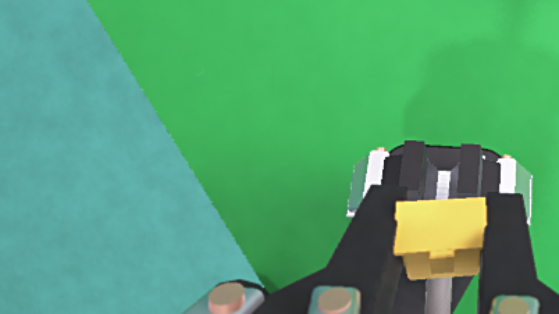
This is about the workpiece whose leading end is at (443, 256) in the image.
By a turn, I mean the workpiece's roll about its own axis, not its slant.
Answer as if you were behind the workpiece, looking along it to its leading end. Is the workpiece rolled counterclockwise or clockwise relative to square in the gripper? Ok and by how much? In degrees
Counterclockwise, 7 degrees
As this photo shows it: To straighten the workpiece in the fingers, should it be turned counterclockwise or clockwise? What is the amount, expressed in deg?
Clockwise, 7 degrees
